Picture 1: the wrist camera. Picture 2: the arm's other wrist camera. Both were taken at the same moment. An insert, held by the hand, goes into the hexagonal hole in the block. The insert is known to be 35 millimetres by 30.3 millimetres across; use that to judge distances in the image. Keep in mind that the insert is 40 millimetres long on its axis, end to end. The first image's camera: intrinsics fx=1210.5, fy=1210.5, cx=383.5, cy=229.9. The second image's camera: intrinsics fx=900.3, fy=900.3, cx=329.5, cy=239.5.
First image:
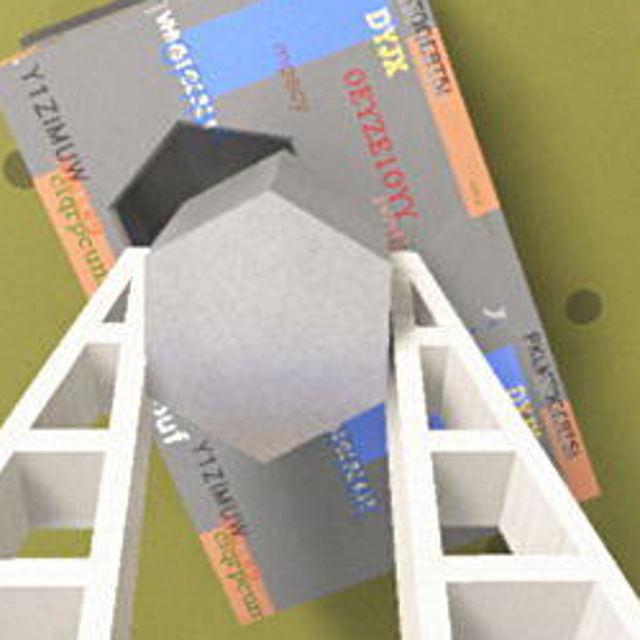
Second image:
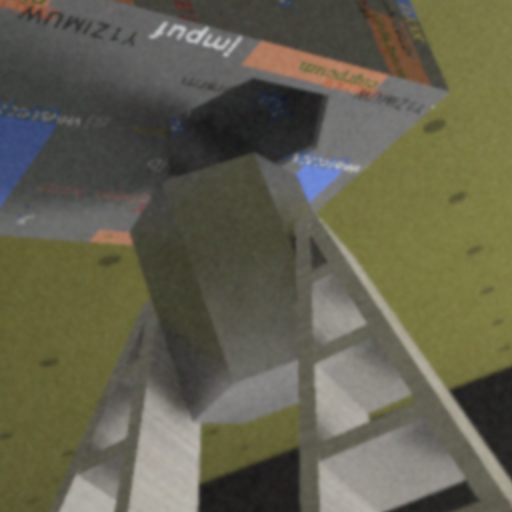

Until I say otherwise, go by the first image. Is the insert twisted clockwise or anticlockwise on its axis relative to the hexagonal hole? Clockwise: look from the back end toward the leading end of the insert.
Clockwise

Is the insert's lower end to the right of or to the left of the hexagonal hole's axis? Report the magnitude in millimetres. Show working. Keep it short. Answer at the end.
Leading end at x=281, y=260, hexagonal hole at x=222, y=225
Gap along the axis ≈ 11.6 mm
Pushed straight in, it lands at x=282, y=240
Its miss has a component of 61.1 px to the right
Scale that way ≈ 6.12 px/mm
Offset = 61.1 / 6.12 = 10.0 mm
So: 10.0 mm right

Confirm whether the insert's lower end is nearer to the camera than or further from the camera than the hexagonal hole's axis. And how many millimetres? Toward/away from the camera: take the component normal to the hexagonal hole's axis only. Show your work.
The first image: leading end at x=281, y=260, hexagonal hole at x=222, y=225
The second image: leading end at x=215, y=203, hexagonal hole at x=246, y=136
Let g be the gap along the axis, d the offset away from the first image's camera, and s the offset to the right in the first image
s ≈ 10.0 mm
In the first image it looks 3.6 mm out along the axis: 0.27 g + 0.96 d - 0.09 s = 3.6
In the second image it looks 10.7 mm out along the axis: 0.84 g - 0.51 d + 0.17 s = 10.7
Solving: g = 11.6 mm, d = 1.4 mm
So: 1.4 mm further

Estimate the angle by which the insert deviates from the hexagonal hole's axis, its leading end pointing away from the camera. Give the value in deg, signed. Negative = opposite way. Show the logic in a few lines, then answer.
If it were straight, the insert would be seen about 17° from end-on
It's seen about 13° from end-on
Its back end leans 17 - 13 = 4° nearer to the camera, so its leading end points further from the camera
So: 4

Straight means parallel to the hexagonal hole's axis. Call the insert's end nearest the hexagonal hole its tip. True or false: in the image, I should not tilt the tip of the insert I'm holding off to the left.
False

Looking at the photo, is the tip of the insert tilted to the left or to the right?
To the right.
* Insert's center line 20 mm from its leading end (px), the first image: x=275, y=291
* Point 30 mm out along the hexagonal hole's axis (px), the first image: x=210, y=281
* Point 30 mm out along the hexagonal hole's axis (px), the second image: x=287, y=266
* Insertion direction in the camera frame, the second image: [-0.30, -0.86, 0.42]
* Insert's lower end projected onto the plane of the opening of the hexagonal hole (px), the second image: x=201, y=155

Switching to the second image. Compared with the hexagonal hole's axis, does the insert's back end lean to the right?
Yes

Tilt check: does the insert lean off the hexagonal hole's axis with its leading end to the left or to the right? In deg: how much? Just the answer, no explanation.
4 deg left

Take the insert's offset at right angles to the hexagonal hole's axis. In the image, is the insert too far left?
Yes

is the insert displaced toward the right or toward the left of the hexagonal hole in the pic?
toward the left
